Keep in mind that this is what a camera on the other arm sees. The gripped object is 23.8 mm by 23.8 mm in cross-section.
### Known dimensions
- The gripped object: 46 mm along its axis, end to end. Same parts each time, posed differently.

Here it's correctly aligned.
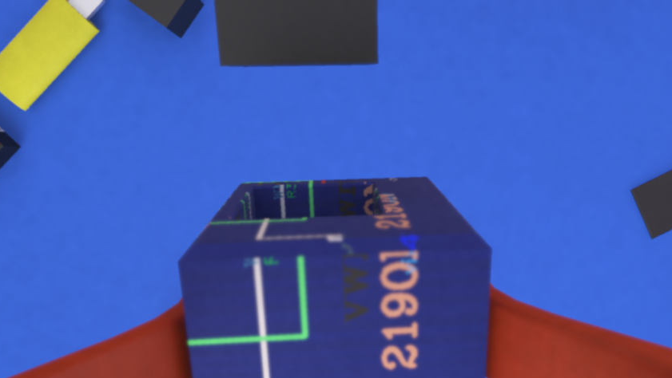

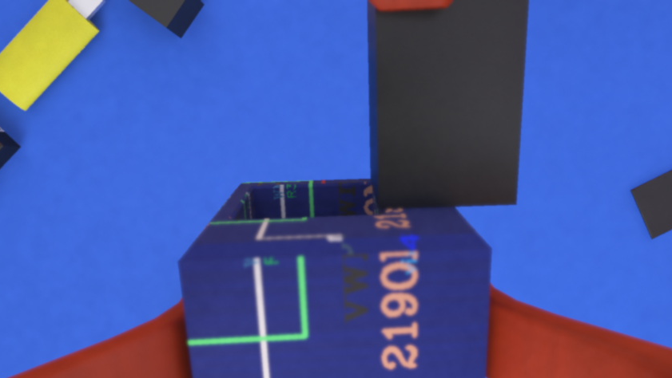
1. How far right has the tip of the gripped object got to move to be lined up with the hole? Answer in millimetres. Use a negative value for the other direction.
-23.6
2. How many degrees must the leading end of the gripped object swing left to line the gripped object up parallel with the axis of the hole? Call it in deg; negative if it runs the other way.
0
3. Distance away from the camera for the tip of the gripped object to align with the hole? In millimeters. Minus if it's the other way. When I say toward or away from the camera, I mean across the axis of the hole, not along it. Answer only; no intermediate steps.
-3.2
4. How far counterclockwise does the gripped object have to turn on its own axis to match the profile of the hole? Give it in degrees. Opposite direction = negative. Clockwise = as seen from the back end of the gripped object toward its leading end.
1

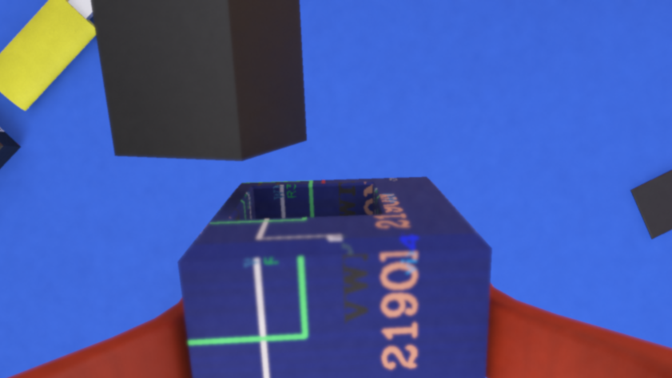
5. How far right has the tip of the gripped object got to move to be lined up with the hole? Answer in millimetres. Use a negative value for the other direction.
15.8
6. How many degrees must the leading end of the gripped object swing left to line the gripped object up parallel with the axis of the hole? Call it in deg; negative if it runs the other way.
0
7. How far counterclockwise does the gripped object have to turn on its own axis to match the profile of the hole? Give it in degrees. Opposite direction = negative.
22

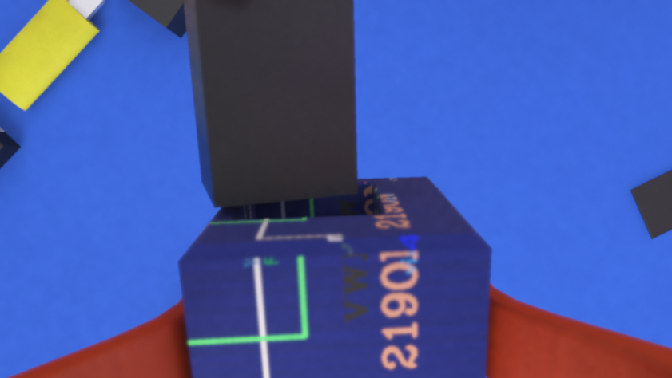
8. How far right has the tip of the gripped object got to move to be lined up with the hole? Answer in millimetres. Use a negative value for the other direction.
6.5
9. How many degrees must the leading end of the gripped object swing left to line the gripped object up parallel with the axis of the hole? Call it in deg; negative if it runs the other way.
0
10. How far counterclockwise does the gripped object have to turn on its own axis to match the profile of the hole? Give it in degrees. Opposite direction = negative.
-18

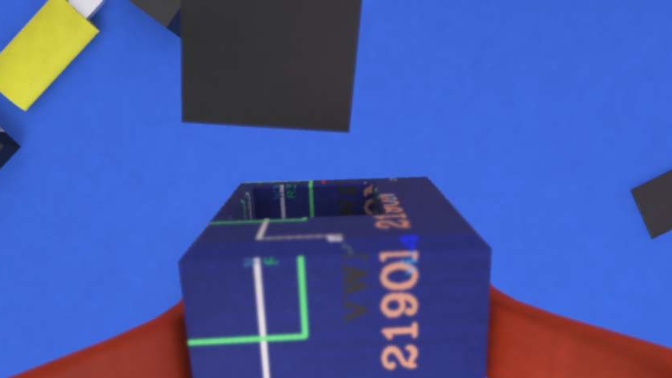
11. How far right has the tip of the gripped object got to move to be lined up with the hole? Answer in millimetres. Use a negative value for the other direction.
7.5
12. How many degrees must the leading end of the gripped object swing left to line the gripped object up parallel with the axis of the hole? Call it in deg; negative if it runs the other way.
-7
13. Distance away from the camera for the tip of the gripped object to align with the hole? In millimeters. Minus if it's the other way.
6.0
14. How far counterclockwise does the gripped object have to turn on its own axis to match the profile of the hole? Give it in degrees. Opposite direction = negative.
-12

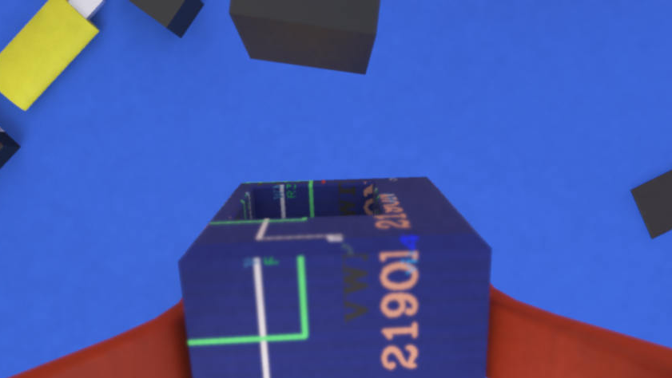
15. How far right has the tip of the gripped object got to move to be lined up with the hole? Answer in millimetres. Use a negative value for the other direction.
-0.6
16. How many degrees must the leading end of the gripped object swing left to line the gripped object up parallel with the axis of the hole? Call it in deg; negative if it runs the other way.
-9
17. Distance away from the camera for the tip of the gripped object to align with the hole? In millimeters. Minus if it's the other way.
-6.6
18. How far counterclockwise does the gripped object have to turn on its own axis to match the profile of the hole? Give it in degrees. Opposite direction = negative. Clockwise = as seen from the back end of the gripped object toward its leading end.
0

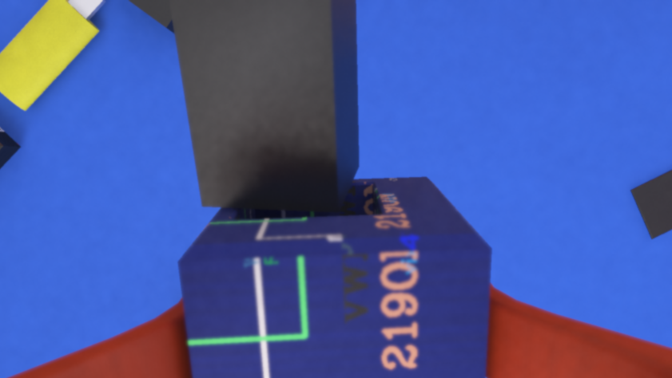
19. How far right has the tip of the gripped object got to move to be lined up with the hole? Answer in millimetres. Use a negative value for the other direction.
4.1
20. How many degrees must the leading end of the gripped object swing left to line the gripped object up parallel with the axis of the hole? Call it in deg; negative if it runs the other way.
1
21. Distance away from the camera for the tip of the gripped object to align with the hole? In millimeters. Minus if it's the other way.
-3.0
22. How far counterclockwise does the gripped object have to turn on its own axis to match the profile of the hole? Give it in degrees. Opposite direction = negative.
11

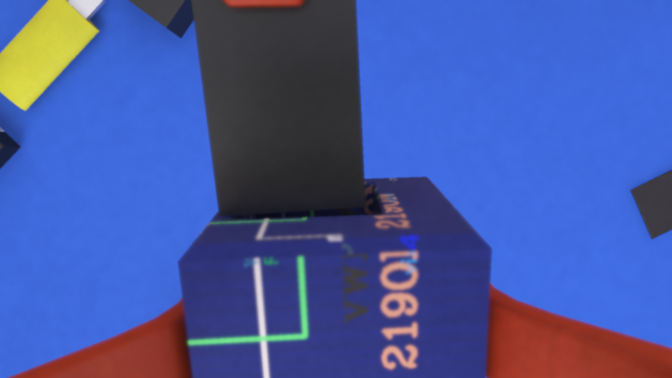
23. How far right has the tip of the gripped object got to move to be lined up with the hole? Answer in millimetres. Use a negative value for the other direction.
2.6
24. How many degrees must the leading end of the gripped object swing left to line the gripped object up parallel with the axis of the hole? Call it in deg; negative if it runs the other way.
1
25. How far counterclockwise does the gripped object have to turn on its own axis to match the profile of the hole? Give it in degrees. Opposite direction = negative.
-1
